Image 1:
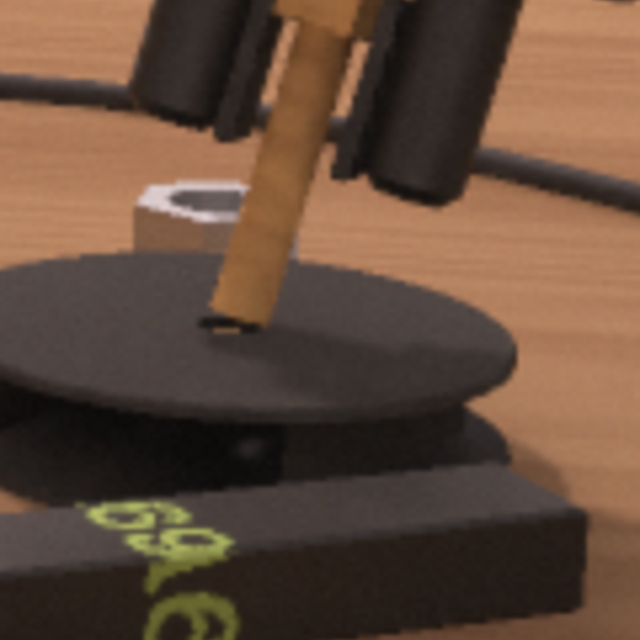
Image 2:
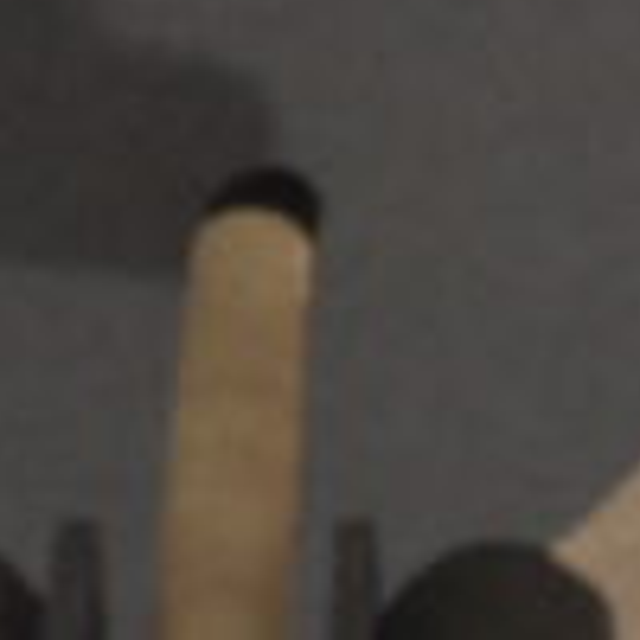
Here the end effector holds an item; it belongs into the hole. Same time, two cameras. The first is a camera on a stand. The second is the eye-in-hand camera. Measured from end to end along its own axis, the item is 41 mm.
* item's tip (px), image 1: [239, 314]
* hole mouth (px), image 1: [229, 325]
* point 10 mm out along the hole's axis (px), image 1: [233, 236]
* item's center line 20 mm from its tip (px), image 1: [293, 141]
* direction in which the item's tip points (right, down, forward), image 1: [-0.28, 0.96, 0.06]
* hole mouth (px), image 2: [261, 220]
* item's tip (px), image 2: [250, 253]
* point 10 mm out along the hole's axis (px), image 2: [287, 364]
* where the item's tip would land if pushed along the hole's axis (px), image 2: [247, 239]
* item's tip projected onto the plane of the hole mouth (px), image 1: [239, 323]
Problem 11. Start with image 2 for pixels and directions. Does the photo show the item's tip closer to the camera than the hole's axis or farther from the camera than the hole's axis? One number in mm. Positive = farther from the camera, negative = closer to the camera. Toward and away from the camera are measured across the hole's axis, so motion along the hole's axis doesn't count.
+1.0
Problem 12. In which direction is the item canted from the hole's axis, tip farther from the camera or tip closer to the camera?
closer
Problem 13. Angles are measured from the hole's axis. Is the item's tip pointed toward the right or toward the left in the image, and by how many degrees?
Toward the right, 13°
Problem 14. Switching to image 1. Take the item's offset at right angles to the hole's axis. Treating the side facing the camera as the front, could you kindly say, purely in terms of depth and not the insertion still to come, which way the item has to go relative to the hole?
Toward the front
